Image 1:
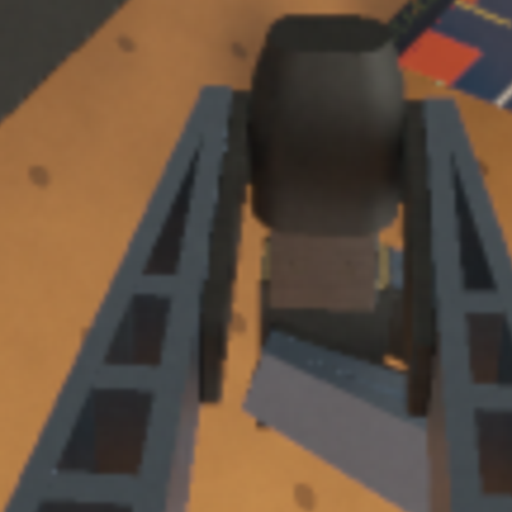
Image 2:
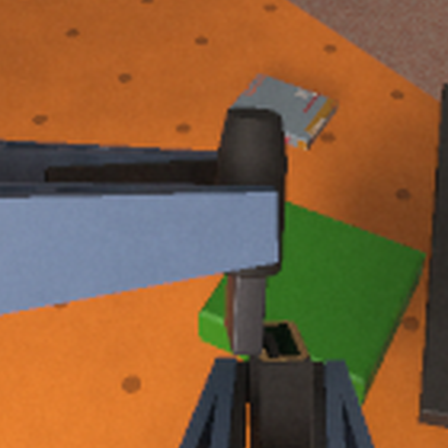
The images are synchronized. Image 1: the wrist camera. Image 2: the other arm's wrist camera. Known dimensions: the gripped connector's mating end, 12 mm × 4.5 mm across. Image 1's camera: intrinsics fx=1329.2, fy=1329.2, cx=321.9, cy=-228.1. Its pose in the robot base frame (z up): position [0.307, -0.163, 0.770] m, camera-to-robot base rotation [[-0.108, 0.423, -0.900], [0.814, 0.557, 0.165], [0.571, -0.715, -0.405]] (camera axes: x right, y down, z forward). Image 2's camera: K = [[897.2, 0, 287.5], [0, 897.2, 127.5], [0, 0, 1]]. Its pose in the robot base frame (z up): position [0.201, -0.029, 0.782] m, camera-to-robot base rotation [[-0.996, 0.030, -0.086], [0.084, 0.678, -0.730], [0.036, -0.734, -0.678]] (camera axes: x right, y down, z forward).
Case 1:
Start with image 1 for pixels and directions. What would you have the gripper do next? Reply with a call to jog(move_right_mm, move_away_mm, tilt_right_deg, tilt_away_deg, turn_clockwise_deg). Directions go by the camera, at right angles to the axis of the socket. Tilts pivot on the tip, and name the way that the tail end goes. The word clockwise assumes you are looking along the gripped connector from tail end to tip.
jog(0.3, 5.3, 1, -4, 0)
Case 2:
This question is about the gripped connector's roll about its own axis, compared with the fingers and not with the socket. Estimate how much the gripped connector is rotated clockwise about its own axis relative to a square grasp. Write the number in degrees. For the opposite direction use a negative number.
0
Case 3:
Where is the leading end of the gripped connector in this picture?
[321, 295]
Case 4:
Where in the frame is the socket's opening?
[326, 262]
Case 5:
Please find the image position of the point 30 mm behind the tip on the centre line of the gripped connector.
[328, 68]
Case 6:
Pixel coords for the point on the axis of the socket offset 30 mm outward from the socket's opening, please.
[336, 53]
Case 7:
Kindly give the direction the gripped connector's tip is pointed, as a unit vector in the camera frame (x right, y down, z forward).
[-0.02, 0.93, 0.36]
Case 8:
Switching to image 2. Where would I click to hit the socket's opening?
[278, 340]
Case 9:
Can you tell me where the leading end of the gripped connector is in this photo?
[242, 339]
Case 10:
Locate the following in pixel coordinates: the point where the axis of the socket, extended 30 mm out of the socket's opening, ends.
[274, 145]
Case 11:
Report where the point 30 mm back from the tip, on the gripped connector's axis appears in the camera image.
[252, 143]
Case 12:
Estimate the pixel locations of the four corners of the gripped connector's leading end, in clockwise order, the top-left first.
[224, 325], [252, 325], [263, 355], [232, 355]
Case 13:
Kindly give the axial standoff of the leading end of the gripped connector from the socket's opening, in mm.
0.4 mm
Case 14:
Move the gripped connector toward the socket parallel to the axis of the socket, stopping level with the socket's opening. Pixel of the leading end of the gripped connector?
[242, 342]
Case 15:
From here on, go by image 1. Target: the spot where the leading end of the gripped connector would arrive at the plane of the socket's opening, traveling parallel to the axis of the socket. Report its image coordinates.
[321, 298]
